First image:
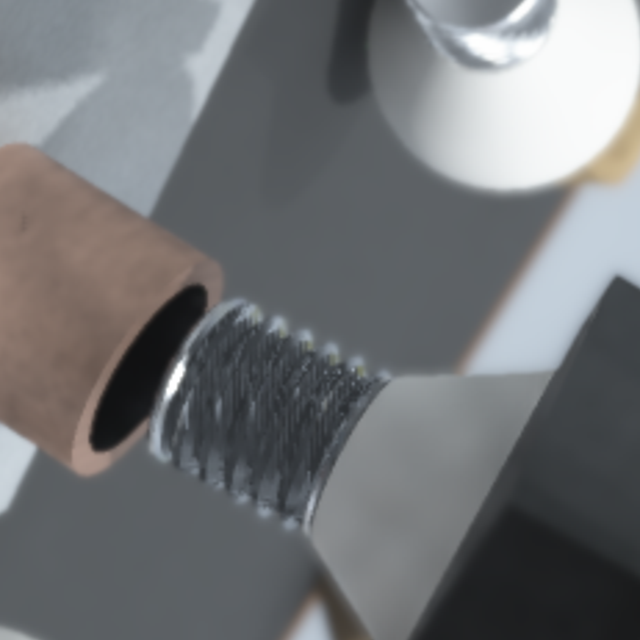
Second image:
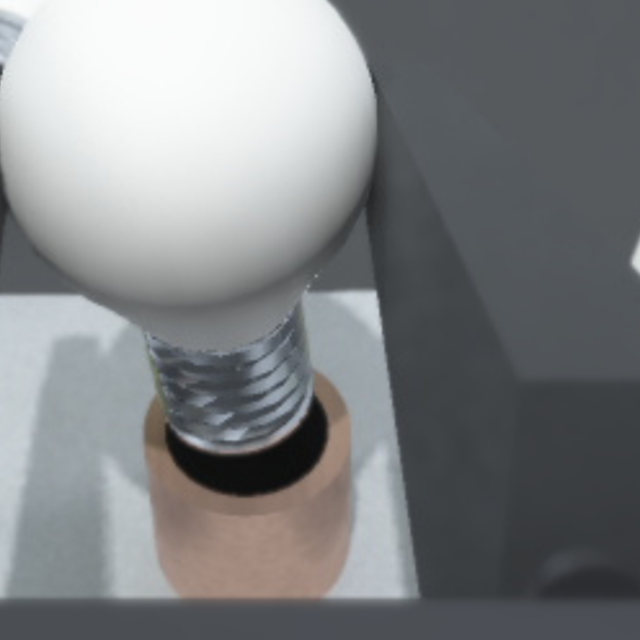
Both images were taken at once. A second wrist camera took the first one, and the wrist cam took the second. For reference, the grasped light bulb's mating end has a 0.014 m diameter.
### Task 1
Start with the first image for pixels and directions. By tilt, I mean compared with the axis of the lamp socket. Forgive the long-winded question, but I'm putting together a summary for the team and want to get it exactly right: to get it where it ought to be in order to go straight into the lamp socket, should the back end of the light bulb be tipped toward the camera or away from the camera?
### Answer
Away
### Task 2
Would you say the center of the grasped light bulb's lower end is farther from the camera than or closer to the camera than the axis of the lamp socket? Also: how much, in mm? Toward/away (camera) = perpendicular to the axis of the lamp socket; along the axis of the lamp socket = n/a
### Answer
farther, 1.4 mm
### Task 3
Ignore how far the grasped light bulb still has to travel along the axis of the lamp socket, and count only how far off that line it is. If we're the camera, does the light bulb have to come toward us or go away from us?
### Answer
toward us
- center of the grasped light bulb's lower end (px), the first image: (194, 375)
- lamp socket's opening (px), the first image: (149, 369)
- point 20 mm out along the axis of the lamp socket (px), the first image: (378, 514)
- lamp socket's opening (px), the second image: (246, 429)
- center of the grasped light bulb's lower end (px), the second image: (237, 394)
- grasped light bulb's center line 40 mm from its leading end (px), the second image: (168, 46)
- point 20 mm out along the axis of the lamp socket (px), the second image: (238, 273)
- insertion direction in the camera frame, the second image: [0.06, 0.74, 0.67]
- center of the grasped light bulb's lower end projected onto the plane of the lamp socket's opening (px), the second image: (238, 413)
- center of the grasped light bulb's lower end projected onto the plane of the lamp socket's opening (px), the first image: (164, 356)
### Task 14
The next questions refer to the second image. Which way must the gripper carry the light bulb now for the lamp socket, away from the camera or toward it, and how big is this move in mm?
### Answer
Toward the camera, 1.8 mm.
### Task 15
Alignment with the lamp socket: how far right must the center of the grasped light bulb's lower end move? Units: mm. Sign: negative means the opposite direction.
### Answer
0.7
